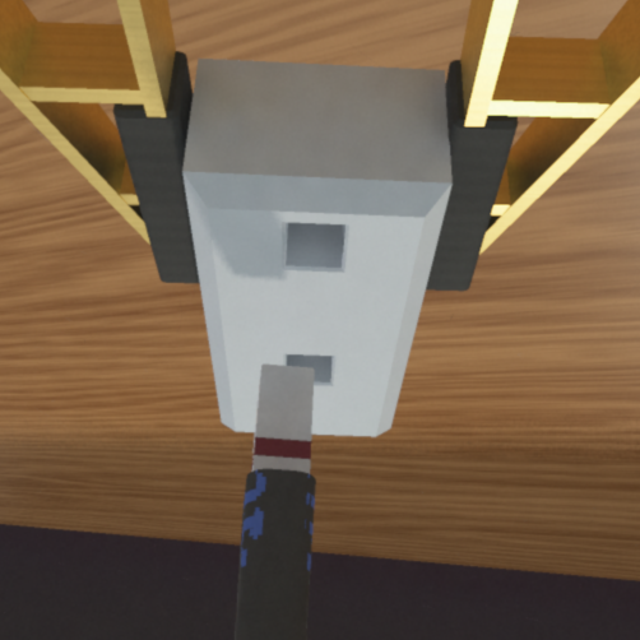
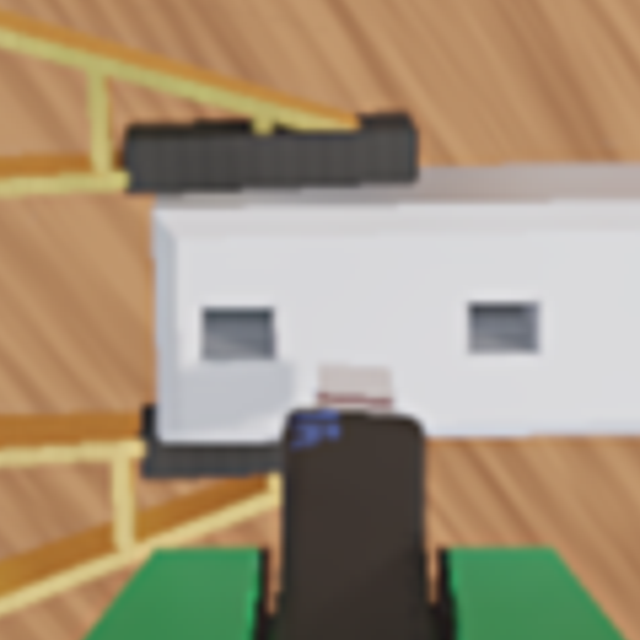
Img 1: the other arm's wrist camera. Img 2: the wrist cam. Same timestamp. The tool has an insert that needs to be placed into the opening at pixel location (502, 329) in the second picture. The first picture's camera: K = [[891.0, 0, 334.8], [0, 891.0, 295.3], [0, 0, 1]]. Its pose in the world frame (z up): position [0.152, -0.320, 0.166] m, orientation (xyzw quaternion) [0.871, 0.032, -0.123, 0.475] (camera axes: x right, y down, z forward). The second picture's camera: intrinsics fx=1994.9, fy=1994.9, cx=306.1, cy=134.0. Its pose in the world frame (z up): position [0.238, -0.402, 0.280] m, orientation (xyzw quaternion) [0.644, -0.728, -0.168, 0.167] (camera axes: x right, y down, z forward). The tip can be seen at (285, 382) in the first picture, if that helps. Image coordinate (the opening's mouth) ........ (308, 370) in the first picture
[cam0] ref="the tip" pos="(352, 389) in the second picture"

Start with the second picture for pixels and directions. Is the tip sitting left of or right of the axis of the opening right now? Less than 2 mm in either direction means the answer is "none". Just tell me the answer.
left

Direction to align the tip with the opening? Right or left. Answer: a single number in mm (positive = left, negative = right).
-14.9

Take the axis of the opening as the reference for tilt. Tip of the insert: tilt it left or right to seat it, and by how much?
Left by 3°

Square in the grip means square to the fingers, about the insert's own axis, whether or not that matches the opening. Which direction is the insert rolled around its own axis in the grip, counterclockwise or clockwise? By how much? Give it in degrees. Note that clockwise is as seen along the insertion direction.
clockwise, 4 degrees
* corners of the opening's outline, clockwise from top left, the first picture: (285, 355), (333, 357), (330, 384), (285, 383)
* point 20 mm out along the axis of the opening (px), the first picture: (302, 539)
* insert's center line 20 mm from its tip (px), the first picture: (272, 587)
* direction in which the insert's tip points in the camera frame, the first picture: [0.02, -0.83, 0.56]
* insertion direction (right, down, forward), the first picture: [0.02, -0.85, 0.52]
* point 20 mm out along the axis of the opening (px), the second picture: (531, 409)
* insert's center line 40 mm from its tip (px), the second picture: (353, 601)
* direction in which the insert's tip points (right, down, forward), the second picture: [0.02, -0.26, 0.97]
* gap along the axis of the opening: 8.8 mm
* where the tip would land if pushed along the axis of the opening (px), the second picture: (348, 355)
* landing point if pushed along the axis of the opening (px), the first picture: (289, 305)

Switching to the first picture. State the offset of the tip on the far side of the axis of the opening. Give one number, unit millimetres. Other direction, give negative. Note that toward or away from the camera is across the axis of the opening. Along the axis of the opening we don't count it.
-14.7

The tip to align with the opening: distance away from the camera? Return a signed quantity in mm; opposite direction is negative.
14.7
